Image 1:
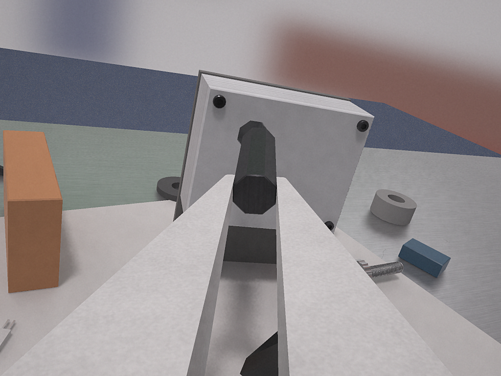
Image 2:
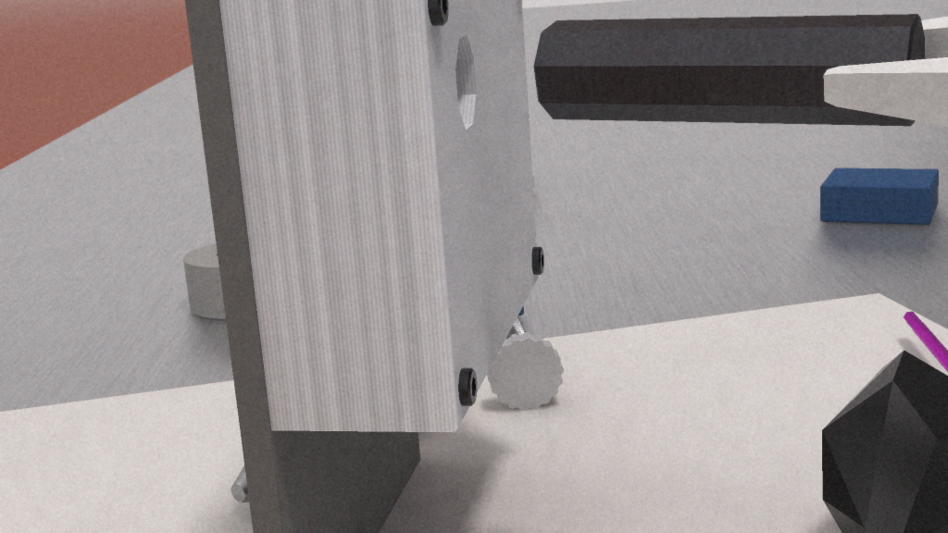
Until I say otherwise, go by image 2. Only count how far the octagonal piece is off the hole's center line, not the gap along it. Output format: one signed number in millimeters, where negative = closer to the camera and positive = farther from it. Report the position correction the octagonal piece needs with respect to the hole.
1.3

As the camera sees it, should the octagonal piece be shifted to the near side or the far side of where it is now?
the far side

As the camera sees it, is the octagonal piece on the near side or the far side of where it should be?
the near side

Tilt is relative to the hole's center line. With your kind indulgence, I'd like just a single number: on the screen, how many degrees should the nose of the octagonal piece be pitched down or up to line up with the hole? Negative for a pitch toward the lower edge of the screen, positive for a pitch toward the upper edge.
-3°

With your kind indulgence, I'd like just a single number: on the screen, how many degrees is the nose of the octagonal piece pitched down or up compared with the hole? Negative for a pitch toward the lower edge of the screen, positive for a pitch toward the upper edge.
+3°

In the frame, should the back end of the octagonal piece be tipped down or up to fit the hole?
up

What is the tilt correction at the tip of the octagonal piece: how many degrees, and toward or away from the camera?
15° toward the camera

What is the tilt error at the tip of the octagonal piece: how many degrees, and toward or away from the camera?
15° away from the camera

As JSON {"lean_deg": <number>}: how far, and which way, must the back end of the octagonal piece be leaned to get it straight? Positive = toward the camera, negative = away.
{"lean_deg": -15}

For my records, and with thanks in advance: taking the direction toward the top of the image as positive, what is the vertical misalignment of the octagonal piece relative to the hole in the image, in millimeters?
+1.3 mm

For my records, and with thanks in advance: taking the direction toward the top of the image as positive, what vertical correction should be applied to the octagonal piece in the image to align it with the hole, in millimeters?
-1.3 mm

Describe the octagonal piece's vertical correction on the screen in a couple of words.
Move it down
